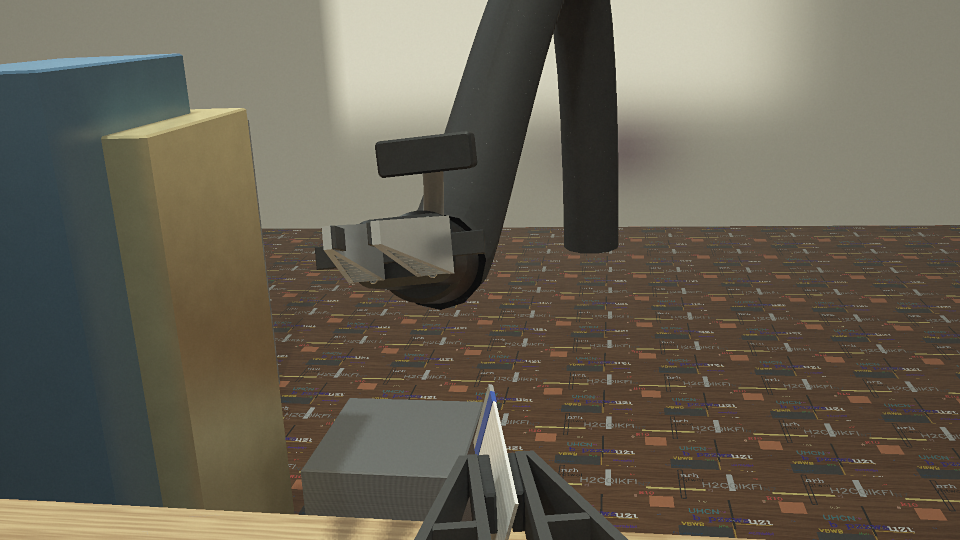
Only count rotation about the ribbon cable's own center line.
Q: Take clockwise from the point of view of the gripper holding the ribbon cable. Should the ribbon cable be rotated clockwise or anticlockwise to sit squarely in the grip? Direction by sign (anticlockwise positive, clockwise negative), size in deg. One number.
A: 16

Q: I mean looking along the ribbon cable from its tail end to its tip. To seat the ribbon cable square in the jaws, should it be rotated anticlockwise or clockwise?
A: Anticlockwise
